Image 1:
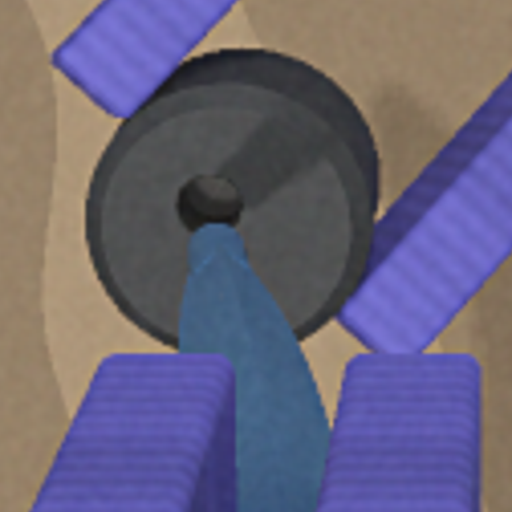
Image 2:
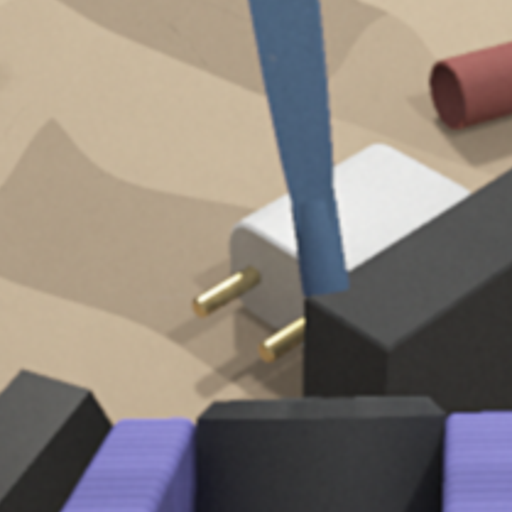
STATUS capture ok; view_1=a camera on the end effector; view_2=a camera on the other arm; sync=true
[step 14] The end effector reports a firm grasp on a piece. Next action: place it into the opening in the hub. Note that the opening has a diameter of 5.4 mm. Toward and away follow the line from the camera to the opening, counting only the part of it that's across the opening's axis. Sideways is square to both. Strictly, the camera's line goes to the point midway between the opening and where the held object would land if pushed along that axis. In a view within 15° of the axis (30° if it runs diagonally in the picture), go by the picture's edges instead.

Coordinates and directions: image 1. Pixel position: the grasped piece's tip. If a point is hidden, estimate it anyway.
(215, 250)

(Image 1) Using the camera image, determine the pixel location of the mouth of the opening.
(209, 206)

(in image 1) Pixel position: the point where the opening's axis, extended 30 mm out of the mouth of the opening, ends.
(163, 314)

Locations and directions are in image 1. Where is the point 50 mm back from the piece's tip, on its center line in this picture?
(267, 467)

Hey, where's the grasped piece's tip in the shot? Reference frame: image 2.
(326, 292)

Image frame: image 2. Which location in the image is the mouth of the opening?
(345, 398)

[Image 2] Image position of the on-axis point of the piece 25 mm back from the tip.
(290, 43)

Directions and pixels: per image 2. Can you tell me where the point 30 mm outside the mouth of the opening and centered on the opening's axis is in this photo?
(343, 99)

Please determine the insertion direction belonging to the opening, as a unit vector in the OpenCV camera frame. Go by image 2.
[0.02, 0.99, -0.12]

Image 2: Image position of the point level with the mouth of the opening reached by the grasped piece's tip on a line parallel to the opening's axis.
(326, 398)

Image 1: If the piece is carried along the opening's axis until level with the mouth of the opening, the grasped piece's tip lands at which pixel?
(229, 215)

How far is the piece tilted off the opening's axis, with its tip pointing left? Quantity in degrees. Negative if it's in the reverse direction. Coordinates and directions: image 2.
-8

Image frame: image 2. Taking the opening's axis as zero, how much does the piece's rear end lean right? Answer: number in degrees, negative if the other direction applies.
-8

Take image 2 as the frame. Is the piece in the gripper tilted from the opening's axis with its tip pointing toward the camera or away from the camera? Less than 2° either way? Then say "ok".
Away
